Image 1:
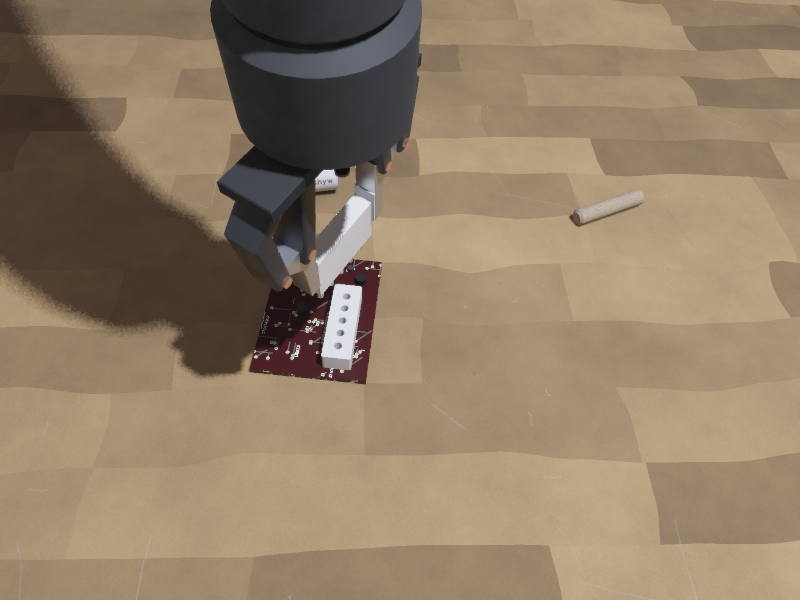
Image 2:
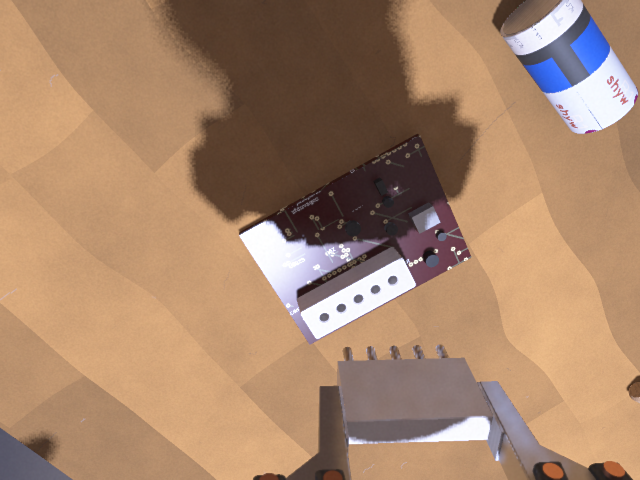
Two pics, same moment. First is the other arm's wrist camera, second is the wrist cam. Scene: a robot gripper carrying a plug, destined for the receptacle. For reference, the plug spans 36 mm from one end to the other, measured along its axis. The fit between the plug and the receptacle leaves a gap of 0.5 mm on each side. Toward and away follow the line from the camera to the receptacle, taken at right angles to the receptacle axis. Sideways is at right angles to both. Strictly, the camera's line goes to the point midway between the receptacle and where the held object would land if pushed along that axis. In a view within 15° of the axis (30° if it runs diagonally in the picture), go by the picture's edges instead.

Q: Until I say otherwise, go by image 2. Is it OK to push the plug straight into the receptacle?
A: No. Tilt the plug's tail end 7.4° right, pivoting on its leading end. Roll it 27.4° counterclockwise, as seen from its tail end. Move the plug 2.8 mm left and 0.5 mm away from the camera. Then push it straight in.

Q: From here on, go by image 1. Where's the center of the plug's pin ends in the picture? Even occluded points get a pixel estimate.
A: (340, 271)

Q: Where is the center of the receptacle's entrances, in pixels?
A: (342, 320)

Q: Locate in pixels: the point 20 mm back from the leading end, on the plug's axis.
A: (338, 249)

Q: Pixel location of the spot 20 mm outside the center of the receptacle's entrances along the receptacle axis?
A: (341, 298)

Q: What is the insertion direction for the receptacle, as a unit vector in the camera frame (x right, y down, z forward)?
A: [-0.05, 0.58, 0.81]

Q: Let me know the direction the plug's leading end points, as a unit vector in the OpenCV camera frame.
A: [-0.04, 0.47, 0.88]

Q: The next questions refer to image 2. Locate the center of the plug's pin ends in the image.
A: (393, 349)

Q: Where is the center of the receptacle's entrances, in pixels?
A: (358, 299)

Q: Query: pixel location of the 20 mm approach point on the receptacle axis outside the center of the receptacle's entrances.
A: (372, 325)

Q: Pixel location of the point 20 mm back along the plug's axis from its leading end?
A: (406, 390)

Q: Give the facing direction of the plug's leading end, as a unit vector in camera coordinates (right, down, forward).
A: [-0.04, -0.43, 0.90]

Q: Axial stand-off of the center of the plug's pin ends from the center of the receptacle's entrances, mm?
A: 38.7 mm

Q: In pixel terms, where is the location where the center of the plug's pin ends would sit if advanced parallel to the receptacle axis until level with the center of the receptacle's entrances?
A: (364, 295)

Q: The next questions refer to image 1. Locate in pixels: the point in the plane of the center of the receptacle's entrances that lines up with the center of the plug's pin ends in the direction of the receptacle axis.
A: (342, 315)
